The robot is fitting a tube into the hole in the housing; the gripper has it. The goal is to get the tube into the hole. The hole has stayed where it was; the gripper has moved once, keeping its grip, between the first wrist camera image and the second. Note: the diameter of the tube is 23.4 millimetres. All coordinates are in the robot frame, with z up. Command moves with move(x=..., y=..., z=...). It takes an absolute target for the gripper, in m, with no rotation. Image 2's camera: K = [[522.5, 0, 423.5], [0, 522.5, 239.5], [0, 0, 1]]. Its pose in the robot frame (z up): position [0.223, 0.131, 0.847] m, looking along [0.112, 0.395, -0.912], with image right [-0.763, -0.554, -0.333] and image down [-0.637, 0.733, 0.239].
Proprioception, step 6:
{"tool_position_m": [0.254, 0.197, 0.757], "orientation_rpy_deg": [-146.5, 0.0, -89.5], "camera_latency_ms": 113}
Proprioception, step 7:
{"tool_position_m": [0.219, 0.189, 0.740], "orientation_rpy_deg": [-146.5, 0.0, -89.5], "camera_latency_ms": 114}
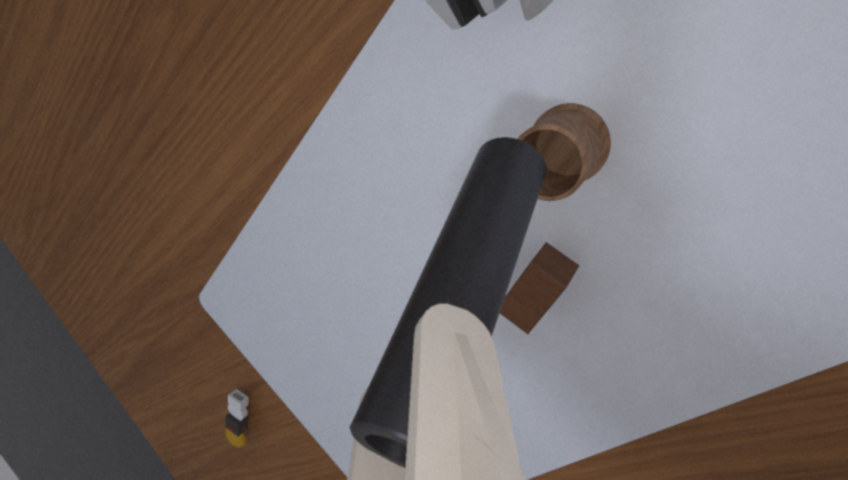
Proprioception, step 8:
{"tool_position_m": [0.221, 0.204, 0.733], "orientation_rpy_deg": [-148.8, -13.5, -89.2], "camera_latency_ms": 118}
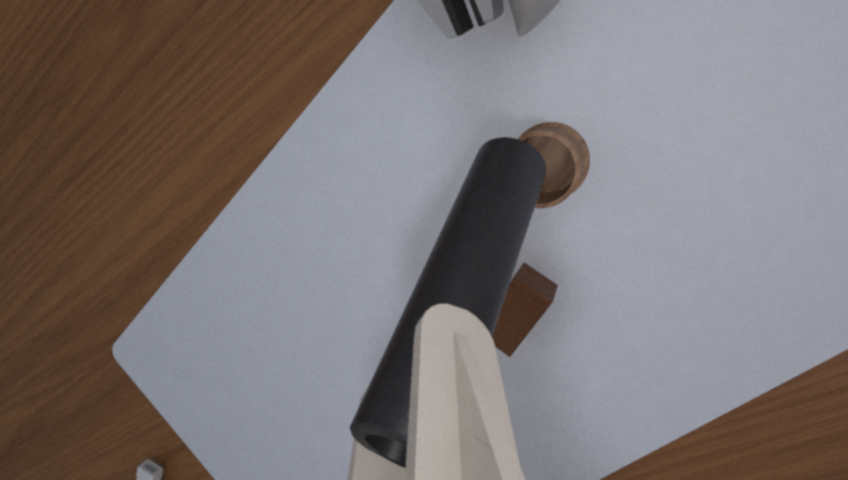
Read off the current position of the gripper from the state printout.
[0.221, 0.204, 0.733]

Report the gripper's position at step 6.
[0.254, 0.197, 0.757]
